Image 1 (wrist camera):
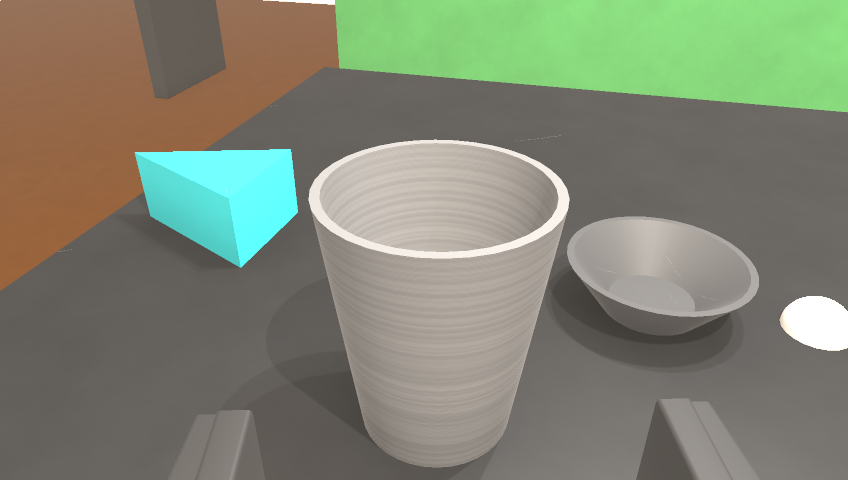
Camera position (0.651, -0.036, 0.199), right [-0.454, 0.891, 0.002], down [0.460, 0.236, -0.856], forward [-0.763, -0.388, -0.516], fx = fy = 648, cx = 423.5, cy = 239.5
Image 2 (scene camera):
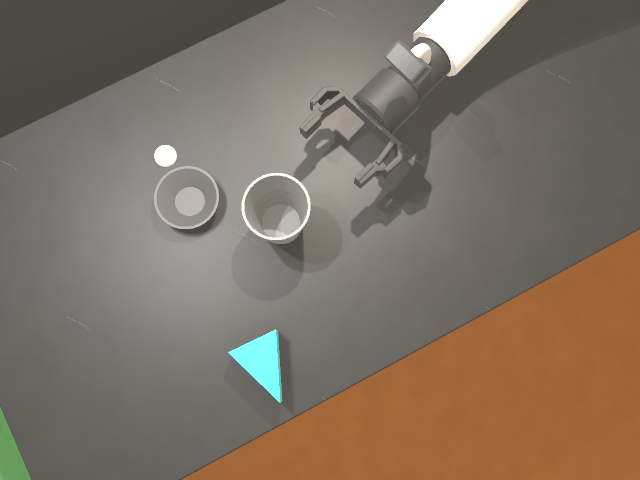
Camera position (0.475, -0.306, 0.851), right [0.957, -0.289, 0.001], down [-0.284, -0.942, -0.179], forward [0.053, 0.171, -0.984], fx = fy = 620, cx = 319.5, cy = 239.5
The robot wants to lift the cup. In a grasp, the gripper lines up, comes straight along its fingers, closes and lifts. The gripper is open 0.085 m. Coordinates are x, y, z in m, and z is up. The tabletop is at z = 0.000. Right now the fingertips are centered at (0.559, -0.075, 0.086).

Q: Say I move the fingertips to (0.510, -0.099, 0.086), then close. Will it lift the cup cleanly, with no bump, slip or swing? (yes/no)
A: no

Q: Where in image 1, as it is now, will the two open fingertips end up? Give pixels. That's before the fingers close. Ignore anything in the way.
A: (304, 300) and (593, 294)

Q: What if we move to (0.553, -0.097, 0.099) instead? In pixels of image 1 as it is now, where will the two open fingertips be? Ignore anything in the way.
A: (195, 358) and (562, 349)
